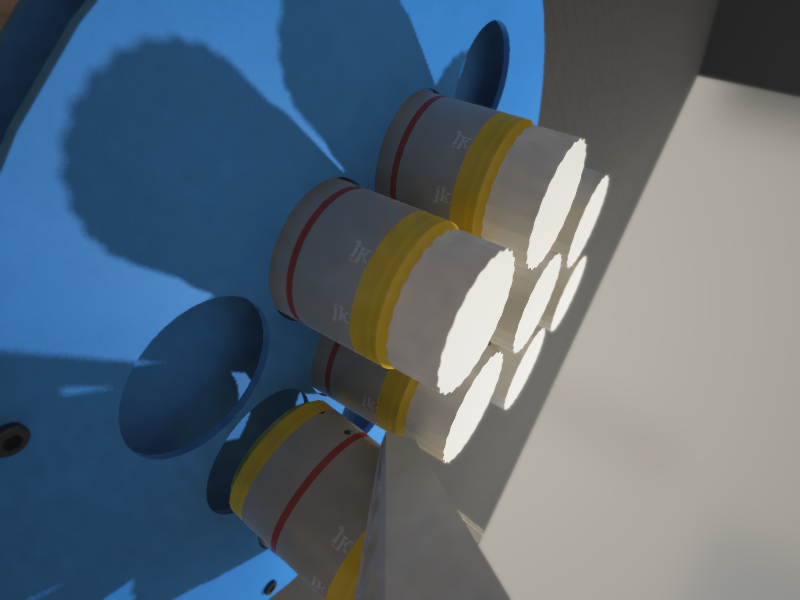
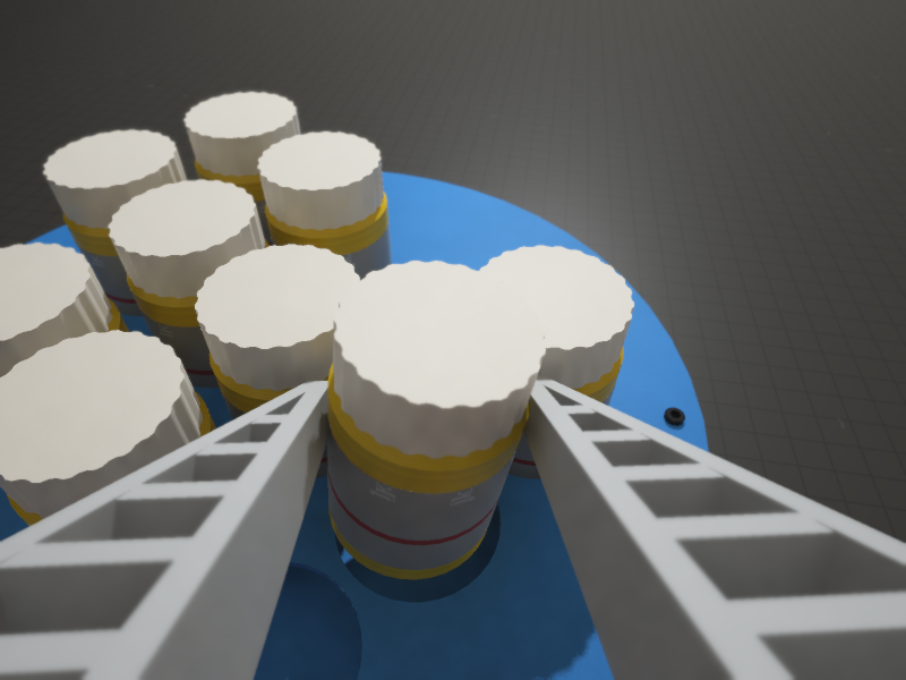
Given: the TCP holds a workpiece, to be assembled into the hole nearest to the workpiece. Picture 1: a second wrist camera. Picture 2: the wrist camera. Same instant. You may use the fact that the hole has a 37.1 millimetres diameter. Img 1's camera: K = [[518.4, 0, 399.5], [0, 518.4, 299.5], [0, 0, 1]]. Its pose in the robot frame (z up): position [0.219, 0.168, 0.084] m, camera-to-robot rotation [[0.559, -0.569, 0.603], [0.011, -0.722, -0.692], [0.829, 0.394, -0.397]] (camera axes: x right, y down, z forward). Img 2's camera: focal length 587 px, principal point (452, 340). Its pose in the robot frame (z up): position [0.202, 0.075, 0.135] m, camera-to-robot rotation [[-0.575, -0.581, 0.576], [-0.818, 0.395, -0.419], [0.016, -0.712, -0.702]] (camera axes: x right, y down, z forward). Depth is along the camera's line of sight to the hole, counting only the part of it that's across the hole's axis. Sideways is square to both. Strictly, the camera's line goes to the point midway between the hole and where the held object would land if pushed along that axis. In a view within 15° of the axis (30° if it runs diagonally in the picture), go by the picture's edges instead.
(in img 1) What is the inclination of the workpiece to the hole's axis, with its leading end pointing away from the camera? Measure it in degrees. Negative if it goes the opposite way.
-4.9
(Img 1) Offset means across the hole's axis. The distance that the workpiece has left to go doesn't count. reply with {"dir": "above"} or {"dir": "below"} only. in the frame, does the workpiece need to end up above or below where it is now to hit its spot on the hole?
{"dir": "below"}
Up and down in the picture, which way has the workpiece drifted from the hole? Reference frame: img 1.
Up
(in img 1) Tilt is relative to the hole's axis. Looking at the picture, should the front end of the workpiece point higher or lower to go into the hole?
lower
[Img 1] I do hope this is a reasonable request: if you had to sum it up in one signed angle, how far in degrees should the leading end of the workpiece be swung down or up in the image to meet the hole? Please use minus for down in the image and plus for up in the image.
-5.3°
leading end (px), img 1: (278, 451)
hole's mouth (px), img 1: (263, 450)
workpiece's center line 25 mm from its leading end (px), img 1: (348, 512)
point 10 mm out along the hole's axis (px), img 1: (290, 470)
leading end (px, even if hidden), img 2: (410, 504)
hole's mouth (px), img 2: (418, 518)
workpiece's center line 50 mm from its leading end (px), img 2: (438, 344)
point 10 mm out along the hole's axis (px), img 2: (416, 494)
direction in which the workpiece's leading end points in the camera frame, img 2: [-0.14, 0.71, 0.69]
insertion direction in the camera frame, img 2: [-0.02, 0.71, 0.70]
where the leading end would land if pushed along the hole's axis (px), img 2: (410, 513)
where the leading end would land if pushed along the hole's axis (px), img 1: (267, 444)
